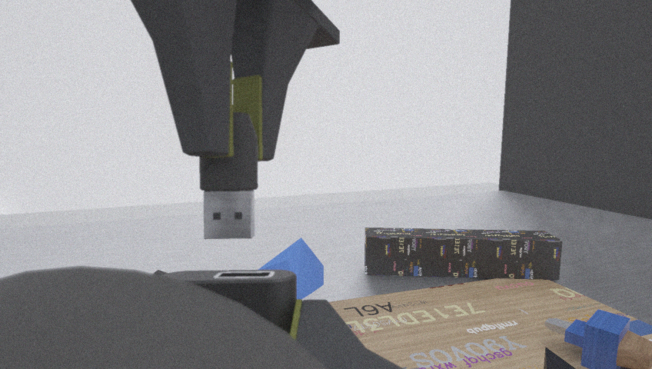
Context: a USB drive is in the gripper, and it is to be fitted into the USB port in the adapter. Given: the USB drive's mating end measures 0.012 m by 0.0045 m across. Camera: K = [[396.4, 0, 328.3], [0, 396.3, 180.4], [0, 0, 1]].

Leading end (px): [229, 237]
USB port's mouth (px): [244, 274]
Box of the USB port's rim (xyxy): [217, 272, 270, 277]
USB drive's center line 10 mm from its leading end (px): [229, 198]
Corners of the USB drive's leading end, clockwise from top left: [203, 239], [208, 237], [255, 236], [252, 238]
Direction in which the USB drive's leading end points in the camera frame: [0.01, 1.00, -0.02]
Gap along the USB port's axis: 9.4 mm
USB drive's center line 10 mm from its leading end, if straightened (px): [229, 198]
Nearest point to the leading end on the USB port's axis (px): [244, 237]
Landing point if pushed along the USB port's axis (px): [230, 275]
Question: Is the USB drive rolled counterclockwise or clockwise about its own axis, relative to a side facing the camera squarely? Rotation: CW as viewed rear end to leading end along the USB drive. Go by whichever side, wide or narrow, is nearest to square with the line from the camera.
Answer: Clockwise
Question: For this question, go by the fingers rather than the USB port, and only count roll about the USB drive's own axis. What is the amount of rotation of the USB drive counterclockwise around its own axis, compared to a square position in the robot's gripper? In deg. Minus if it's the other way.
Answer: +23
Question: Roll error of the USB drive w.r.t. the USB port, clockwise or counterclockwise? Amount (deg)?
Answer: Counterclockwise, 2°
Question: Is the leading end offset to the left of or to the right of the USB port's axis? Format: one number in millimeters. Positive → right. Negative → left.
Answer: -3.6
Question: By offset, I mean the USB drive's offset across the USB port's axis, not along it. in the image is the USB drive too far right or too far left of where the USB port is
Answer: too far left
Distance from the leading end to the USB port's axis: 3.6 mm
